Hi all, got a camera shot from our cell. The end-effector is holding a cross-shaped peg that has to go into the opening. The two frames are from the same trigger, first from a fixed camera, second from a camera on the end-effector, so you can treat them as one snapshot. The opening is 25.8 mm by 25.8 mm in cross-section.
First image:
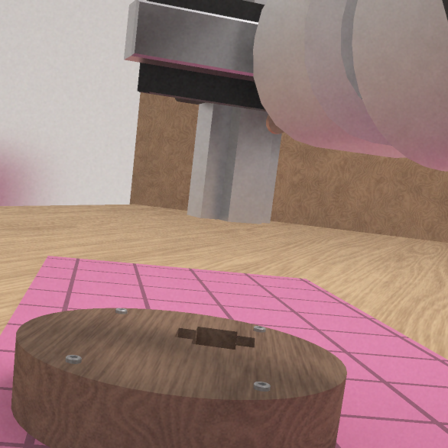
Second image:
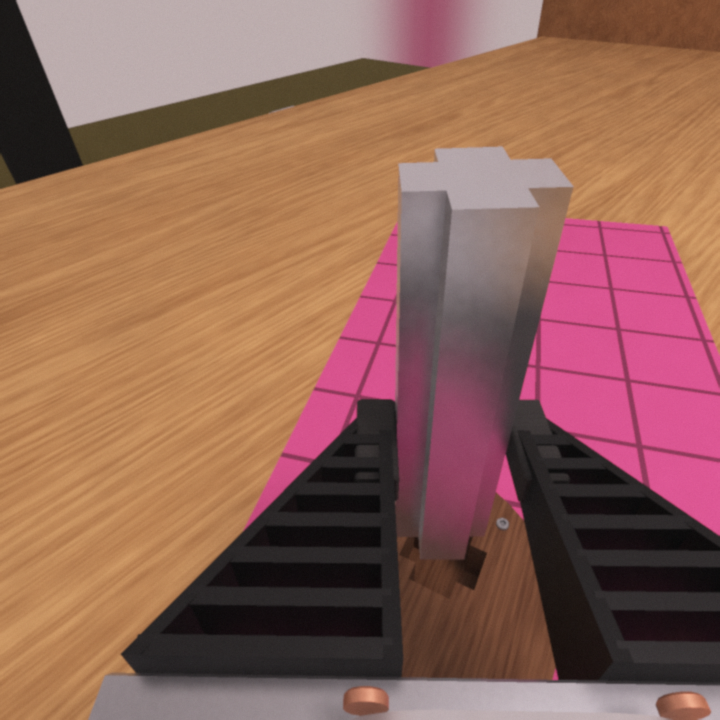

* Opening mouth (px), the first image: (215, 337)
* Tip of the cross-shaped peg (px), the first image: (228, 218)
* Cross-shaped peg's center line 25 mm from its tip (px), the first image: (238, 134)
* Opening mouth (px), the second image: (443, 553)
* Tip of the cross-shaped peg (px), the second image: (437, 517)
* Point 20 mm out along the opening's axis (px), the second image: (448, 521)
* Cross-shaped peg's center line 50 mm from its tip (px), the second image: (454, 379)
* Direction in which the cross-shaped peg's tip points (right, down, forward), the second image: [0.04, 0.75, 0.66]
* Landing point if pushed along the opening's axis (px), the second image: (429, 585)
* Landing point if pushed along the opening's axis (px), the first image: (212, 345)

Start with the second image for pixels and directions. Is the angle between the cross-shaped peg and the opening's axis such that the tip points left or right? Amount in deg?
0.0 degrees

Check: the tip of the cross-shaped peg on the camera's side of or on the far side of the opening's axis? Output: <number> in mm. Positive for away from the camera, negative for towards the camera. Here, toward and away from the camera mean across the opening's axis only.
-11.5

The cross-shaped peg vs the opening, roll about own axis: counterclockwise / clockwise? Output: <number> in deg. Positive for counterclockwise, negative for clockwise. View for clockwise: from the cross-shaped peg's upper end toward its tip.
27.0

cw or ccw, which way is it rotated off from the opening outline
ccw

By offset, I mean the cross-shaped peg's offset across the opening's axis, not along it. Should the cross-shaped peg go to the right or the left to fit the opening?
It should go to the right.

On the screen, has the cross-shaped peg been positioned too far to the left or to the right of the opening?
It has been positioned too far to the left.
